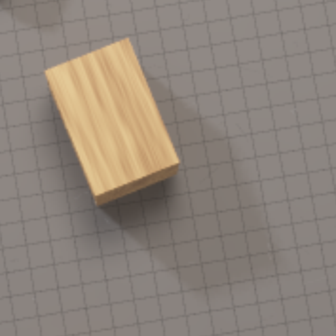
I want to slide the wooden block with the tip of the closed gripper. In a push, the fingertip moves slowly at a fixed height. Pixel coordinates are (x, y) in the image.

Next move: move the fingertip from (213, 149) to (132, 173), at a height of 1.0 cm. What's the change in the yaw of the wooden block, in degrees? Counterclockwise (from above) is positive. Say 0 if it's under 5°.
-35

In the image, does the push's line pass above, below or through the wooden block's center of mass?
Below it

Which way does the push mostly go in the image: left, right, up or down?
left
